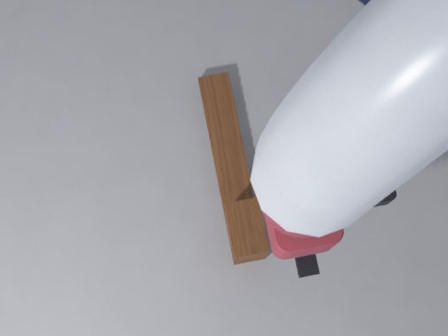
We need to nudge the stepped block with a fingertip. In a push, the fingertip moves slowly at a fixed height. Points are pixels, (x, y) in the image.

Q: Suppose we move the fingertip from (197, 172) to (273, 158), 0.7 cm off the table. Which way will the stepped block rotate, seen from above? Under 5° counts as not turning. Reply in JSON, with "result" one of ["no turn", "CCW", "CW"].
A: {"result": "CW"}
